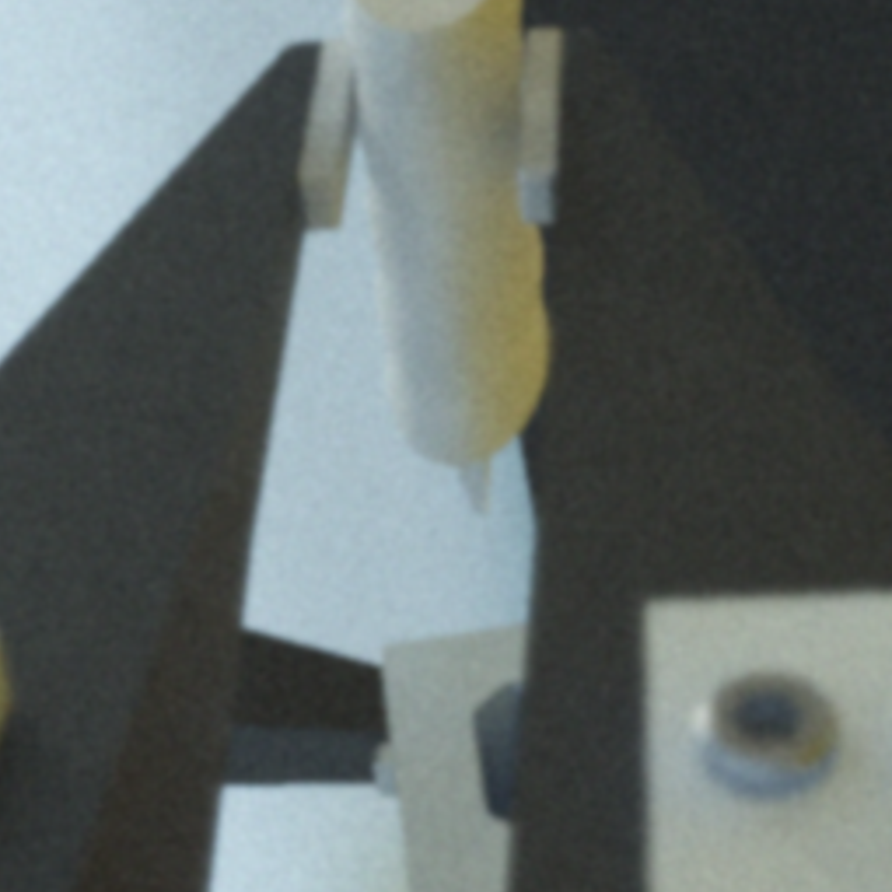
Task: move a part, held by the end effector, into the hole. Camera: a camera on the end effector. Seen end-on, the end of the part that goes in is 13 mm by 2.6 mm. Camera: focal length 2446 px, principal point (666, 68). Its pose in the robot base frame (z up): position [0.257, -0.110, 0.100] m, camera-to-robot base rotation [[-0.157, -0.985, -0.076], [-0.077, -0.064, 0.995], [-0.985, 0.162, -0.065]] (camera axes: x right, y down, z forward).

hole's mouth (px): (507, 757)
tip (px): (480, 493)
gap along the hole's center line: 13.3 mm
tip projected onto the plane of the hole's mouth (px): (493, 627)
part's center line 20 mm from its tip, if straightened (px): (459, 269)

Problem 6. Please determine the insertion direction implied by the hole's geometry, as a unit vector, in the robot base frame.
[-0.89, 0.45, 0.07]

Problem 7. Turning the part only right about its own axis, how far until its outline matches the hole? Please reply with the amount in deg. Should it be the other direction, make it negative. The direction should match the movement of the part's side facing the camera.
9.3

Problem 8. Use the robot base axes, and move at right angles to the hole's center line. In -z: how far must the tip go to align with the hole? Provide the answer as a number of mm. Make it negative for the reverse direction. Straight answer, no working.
-0.1

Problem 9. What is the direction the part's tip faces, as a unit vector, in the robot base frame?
[-0.89, 0.45, 0.07]

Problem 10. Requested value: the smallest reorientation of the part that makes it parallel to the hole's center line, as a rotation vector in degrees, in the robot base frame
[0, 0, 0]

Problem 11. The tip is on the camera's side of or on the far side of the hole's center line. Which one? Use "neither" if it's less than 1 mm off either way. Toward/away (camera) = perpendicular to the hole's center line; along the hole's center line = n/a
far side

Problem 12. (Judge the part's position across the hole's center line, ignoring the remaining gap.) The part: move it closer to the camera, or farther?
Closer
